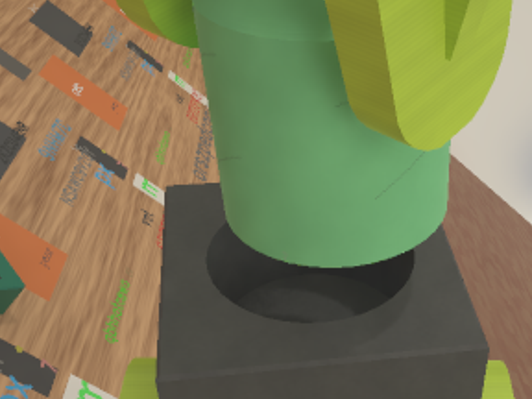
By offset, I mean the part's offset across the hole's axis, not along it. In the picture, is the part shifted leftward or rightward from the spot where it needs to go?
It's shifted rightward.

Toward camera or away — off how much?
2.8 mm toward the camera.

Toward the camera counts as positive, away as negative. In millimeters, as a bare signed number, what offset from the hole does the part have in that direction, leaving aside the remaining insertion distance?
2.8

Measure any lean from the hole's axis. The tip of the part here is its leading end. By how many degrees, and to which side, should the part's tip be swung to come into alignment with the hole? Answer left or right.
2 degrees, left

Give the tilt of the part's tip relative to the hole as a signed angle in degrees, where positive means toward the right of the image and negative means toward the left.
+2°
